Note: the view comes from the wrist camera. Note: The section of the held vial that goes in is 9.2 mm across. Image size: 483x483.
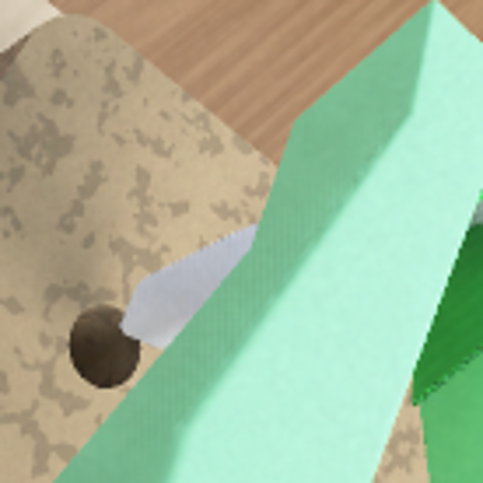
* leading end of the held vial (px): (128, 326)
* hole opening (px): (105, 346)
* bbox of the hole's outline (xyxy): [69, 304, 140, 388]
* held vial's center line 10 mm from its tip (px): (170, 307)
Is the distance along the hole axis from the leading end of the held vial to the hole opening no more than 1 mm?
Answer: no
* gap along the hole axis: 8 mm
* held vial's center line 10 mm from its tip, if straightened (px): (170, 307)
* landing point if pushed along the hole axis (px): (99, 340)
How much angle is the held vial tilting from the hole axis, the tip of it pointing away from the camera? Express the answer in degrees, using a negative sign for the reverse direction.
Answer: 0
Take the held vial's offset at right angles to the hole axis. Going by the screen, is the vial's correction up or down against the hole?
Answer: The correction is down on the screen.
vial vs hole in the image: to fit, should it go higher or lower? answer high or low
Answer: low
